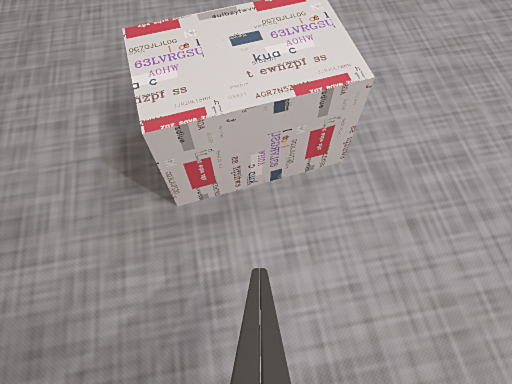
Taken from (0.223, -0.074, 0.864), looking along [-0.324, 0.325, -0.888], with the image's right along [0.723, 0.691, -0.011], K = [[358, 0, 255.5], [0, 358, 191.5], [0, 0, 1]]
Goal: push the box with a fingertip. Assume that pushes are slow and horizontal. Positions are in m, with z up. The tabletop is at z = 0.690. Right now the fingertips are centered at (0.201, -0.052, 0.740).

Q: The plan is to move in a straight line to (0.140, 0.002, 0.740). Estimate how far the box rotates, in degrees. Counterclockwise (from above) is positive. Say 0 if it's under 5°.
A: 0

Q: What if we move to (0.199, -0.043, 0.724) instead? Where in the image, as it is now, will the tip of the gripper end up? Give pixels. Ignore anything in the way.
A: (273, 265)
